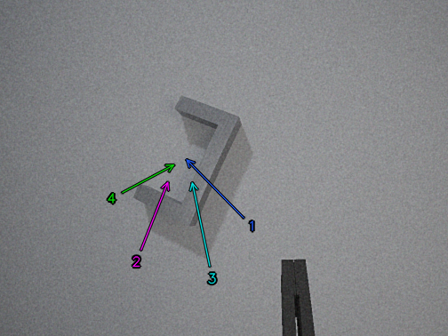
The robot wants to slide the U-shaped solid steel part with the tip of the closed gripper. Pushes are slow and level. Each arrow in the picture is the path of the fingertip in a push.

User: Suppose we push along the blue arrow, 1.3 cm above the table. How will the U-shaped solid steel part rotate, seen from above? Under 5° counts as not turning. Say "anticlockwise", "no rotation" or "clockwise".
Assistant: clockwise
